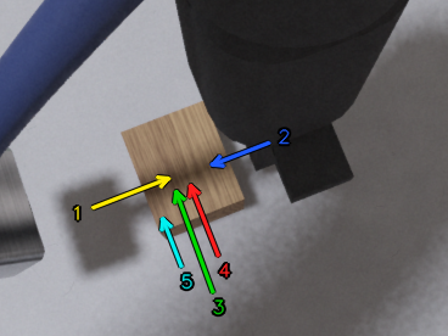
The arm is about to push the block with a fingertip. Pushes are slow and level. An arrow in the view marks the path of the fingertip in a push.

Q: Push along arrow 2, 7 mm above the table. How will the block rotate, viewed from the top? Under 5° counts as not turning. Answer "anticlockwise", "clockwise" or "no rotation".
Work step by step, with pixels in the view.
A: The push goes from [268, 142] to [212, 164].
In the view, it goes mostly left.
The center of mass is at [184, 172].
The push's line passes through the center of mass.
Pushing left, through the center of mass, slides it with almost no turn.
Answer: no rotation
